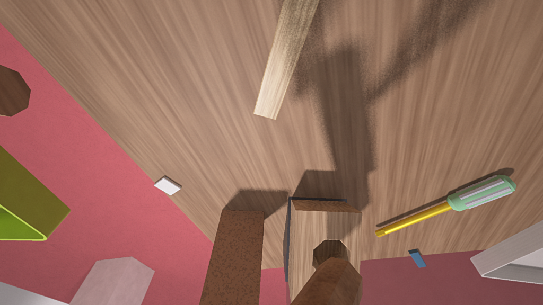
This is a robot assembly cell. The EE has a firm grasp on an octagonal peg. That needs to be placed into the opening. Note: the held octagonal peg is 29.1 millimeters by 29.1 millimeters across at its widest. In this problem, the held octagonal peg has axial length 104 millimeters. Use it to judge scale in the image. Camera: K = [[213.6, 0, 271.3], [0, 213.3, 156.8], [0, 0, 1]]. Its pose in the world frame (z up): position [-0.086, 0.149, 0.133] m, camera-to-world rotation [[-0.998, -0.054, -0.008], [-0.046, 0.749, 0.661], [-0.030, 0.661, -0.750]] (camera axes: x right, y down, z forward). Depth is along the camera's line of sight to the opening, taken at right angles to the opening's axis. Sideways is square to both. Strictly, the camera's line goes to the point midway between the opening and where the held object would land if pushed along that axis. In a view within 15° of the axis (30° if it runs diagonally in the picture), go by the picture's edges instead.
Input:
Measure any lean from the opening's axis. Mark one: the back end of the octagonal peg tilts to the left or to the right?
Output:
left

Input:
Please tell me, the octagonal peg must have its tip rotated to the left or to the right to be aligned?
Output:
To the left.

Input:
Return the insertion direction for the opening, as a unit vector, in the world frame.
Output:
[-0.01, 0.65, -0.76]

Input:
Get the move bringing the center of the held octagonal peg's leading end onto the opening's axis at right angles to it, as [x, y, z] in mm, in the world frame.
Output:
[0.1, -3.3, -2.9]

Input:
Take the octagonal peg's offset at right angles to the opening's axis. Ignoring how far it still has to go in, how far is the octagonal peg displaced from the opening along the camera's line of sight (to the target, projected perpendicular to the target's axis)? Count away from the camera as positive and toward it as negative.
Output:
+4 mm

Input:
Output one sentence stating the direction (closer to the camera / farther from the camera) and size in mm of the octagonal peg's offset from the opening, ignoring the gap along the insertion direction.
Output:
The octagonal peg is 4 mm farther from the camera.

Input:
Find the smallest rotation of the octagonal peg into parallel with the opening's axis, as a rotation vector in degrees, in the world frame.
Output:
[4, -24, -21]

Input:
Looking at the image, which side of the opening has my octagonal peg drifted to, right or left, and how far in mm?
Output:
Left, 2 mm

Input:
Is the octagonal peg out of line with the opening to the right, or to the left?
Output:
left
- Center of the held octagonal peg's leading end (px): [339, 279]
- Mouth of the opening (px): [331, 258]
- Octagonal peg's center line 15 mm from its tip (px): [333, 291]
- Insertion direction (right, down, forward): [0.01, -0.01, 1.00]
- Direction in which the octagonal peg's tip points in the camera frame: [0.54, -0.04, 0.84]
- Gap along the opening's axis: 21 mm
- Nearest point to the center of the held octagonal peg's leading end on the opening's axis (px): [340, 273]
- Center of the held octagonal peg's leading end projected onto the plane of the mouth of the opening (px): [331, 264]
